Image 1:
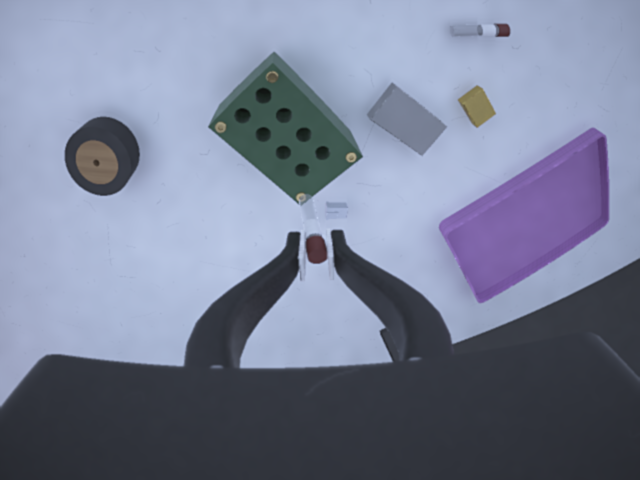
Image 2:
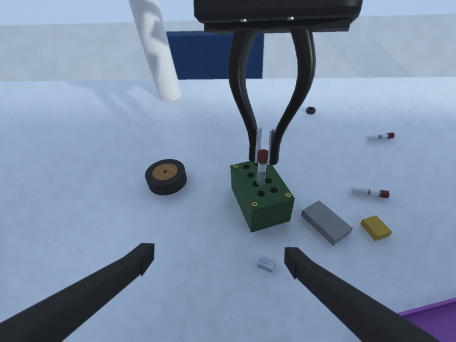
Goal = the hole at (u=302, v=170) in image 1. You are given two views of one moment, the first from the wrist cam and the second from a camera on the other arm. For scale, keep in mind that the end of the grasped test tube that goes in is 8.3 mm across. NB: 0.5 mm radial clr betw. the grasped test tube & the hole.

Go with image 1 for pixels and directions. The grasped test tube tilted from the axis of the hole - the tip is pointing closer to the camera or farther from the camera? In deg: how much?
closer, 4.5°
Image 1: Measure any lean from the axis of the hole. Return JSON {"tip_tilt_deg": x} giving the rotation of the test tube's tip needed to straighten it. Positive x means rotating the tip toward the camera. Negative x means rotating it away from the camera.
{"tip_tilt_deg": -4.5}
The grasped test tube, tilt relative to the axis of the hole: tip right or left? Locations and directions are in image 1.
left
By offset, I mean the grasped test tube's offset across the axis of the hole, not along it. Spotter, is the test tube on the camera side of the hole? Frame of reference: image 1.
No
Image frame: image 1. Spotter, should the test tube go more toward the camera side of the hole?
Yes
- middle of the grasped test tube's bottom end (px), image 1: x=306, y=199
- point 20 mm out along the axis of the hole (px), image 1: x=304, y=186
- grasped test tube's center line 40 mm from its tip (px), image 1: x=316, y=250
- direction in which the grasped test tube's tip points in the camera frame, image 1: [-0.16, -0.69, 0.71]
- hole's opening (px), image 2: x=260, y=193
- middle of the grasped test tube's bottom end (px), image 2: x=260, y=183
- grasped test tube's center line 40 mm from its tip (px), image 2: x=263, y=156
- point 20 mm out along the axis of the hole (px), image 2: x=261, y=181
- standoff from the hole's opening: 23.2 mm
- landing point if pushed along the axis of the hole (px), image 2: x=259, y=197
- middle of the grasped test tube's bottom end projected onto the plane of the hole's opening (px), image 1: x=303, y=179
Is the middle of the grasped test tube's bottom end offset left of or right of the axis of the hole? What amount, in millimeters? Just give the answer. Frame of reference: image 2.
left, 1.3 mm
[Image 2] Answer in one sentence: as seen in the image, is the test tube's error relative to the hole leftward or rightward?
Its error is leftward.
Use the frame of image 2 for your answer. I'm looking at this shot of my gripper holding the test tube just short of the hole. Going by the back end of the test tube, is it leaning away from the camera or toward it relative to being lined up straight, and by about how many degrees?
Toward the camera, 4.9°
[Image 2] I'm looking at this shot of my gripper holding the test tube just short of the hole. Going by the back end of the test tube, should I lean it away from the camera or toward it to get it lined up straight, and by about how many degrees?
Away from the camera, 4.9°
